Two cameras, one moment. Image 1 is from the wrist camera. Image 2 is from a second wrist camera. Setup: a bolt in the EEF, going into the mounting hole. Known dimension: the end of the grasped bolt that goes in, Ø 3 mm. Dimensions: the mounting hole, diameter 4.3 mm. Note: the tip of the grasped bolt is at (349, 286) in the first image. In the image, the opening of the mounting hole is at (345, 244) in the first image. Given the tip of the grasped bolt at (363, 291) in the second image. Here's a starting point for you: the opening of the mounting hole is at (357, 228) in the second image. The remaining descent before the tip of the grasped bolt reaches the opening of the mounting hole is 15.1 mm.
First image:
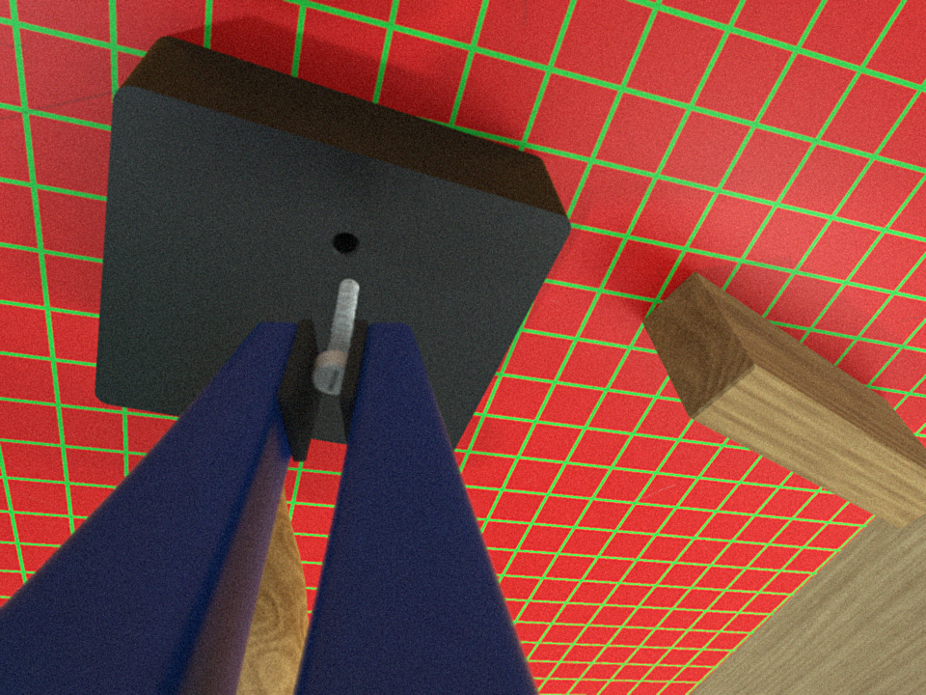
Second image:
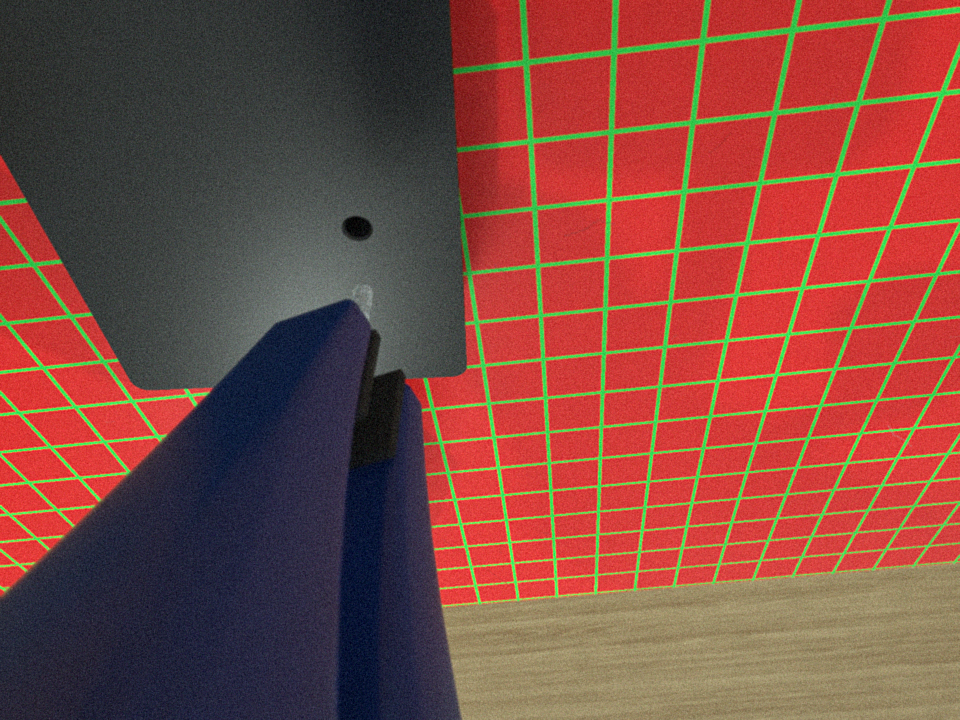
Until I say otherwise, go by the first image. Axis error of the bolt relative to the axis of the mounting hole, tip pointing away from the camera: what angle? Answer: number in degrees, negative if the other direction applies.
-1
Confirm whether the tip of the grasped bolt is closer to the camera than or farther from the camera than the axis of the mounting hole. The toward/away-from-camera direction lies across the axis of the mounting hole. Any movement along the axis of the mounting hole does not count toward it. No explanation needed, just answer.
closer
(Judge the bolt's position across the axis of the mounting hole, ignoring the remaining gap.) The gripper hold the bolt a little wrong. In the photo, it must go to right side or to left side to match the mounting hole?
Left side
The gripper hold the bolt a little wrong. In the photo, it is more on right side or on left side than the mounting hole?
Right side
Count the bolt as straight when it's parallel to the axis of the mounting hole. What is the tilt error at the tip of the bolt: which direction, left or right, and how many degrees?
Right, 4°
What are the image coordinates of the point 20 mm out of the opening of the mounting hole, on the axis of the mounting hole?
(341, 313)
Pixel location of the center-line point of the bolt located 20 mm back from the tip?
(334, 372)
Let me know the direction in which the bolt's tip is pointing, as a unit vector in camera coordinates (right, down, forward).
[-0.03, -0.65, 0.76]
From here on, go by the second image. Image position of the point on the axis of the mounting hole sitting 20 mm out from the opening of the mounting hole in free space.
(346, 311)
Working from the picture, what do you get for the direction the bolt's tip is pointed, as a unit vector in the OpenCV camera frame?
[-0.01, -0.68, 0.73]
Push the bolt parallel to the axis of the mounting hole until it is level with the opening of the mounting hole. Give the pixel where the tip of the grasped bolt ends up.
(369, 231)
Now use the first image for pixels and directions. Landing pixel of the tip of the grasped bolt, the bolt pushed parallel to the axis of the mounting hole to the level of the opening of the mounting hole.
(351, 236)
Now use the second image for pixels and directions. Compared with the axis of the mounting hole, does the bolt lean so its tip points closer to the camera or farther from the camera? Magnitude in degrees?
farther, 4°
